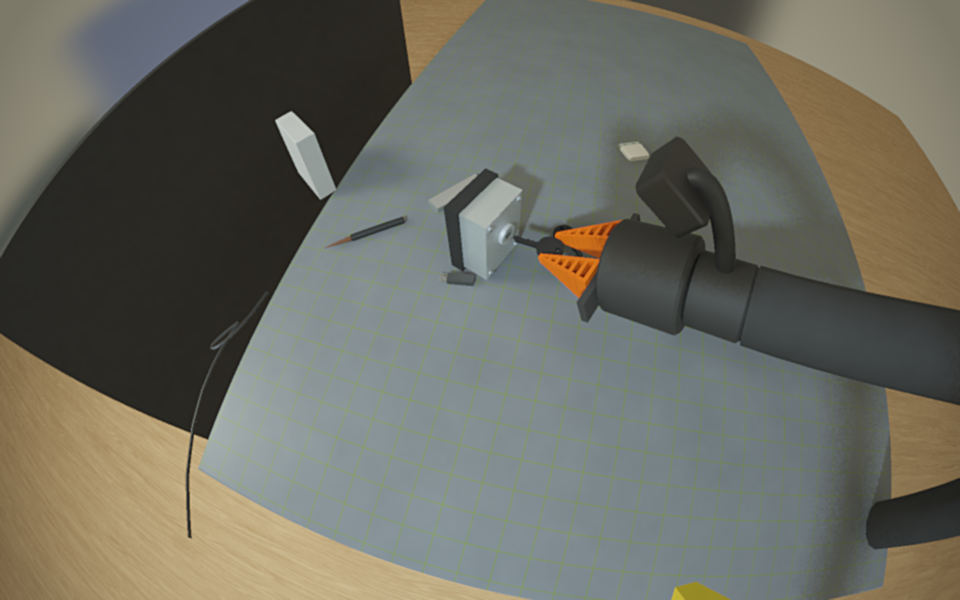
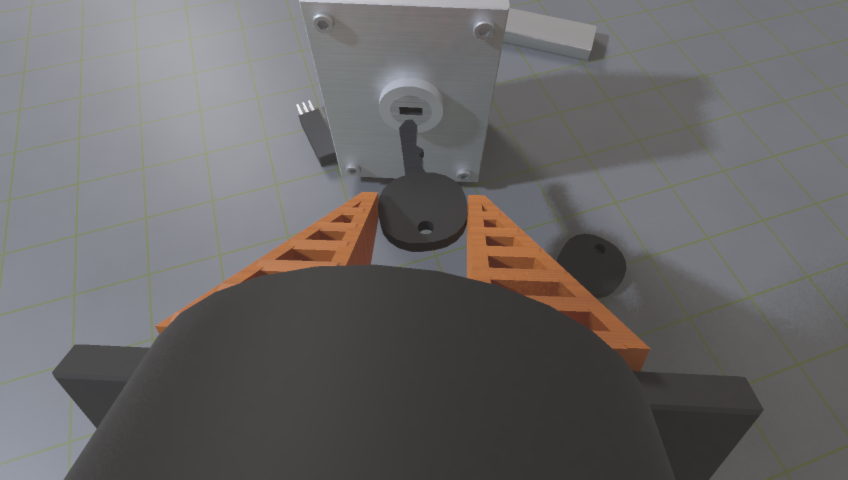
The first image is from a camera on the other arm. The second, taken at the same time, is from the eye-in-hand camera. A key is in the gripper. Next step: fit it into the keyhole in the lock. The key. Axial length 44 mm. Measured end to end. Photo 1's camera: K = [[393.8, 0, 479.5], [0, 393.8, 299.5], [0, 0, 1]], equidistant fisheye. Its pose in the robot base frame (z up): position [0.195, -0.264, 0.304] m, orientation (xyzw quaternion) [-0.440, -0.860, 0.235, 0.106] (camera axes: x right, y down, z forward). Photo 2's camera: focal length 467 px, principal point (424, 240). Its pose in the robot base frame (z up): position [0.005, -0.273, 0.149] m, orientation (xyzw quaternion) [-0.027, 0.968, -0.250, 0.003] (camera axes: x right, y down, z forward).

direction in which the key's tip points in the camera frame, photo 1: [-0.89, -0.32, 0.32]
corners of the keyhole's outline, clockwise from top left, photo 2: (399, 106), (422, 107), (422, 115), (399, 114)

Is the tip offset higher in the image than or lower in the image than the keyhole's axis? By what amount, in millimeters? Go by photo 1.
higher, 0.3 mm
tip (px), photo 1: (513, 237)
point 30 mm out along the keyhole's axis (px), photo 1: (538, 251)
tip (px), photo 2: (409, 123)

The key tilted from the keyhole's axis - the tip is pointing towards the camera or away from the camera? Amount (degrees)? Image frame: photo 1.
towards, 1°
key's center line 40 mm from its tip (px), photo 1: (558, 251)

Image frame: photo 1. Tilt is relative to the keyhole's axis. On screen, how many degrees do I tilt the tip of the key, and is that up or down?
12°, up

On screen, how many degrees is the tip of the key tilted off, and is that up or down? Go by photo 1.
12°, down
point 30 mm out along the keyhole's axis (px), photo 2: (403, 193)
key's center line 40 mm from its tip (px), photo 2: (426, 233)
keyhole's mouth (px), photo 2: (410, 111)
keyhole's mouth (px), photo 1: (508, 235)
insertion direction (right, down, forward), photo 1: [-0.81, -0.50, 0.31]
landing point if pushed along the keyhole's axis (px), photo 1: (508, 234)

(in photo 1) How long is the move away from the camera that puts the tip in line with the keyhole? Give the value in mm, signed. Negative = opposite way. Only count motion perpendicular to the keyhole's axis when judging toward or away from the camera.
0.5
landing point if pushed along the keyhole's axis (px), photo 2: (410, 109)
